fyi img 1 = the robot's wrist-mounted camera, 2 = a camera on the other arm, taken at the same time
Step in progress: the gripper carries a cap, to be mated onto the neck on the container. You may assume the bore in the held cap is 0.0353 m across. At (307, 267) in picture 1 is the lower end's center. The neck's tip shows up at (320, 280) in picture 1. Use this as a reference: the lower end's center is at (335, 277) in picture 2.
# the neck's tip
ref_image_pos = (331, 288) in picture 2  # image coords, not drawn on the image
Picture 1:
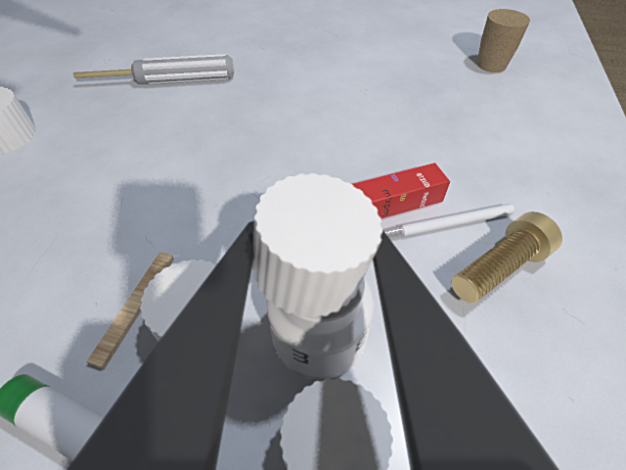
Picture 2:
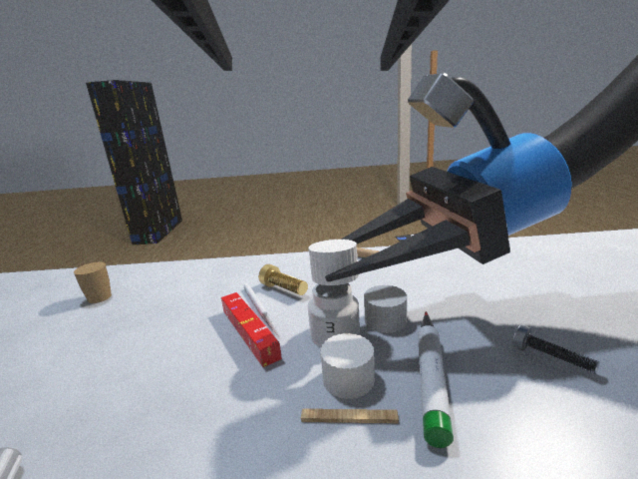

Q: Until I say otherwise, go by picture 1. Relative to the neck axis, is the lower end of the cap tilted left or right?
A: left

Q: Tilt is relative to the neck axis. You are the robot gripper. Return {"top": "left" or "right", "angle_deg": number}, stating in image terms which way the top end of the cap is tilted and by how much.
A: {"top": "right", "angle_deg": 8}

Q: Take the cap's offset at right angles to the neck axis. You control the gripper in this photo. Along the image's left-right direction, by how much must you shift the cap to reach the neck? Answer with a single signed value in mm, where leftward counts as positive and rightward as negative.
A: -4.9 mm

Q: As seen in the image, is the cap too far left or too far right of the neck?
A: Too far left

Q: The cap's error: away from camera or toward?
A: Toward the camera.

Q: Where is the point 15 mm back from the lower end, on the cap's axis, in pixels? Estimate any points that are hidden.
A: (313, 242)

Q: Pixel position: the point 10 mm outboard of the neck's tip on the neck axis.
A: (321, 266)

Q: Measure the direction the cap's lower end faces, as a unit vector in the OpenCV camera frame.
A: [-0.14, 0.61, 0.78]

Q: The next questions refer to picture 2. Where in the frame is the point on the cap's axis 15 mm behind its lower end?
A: (333, 259)

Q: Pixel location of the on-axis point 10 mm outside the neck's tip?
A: (331, 278)

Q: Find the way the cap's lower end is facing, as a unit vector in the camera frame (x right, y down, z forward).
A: [0.10, 0.97, 0.23]

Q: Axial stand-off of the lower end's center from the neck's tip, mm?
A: 13.1 mm

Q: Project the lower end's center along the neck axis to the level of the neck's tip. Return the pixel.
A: (336, 290)

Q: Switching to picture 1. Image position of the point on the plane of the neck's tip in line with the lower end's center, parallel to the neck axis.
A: (308, 286)

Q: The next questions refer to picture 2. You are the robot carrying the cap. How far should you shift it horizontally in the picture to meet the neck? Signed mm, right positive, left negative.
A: -3.4 mm

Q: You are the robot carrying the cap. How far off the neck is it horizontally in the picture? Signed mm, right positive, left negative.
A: +3.4 mm

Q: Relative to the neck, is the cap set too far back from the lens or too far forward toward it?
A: Too far forward toward the lens, 4.2 mm.

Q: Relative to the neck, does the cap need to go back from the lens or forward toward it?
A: Back from the lens, 4.2 mm.
